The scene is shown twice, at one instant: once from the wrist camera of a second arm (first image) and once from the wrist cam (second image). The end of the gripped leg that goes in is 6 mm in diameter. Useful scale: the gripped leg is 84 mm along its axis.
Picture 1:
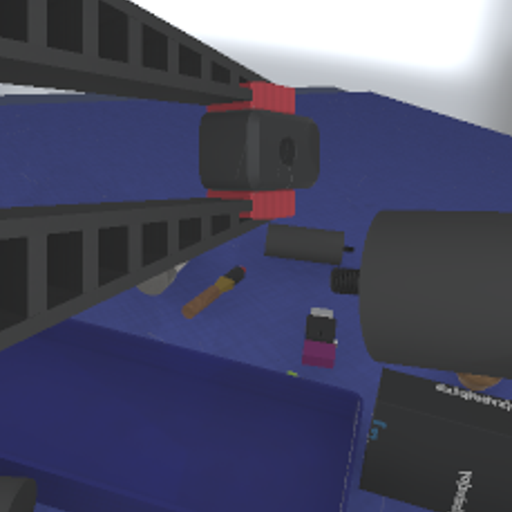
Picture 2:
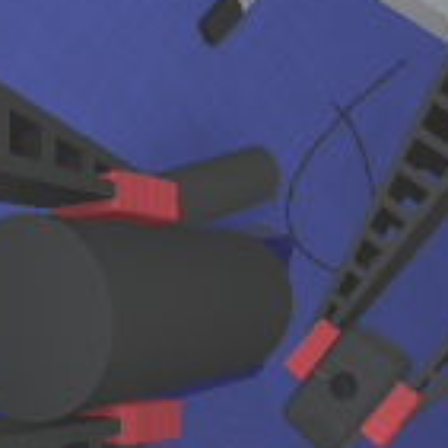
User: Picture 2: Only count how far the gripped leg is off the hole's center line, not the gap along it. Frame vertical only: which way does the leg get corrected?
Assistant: Toward the bottom
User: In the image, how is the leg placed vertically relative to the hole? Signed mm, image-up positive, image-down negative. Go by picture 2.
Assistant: +23 mm
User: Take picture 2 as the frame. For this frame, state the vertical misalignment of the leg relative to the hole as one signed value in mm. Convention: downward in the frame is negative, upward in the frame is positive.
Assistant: +23 mm
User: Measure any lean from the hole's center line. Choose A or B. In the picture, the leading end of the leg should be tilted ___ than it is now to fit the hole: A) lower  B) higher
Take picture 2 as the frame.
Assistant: A
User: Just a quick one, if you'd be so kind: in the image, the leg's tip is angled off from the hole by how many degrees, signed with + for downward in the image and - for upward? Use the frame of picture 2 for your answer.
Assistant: -3.8°
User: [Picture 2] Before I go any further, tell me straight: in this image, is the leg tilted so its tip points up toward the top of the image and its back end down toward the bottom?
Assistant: Yes
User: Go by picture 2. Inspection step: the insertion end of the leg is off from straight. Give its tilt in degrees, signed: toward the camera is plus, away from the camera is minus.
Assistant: 1.7°
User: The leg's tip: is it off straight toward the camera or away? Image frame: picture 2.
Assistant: Toward, by 1.7°.
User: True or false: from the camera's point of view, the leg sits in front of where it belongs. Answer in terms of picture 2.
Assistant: False
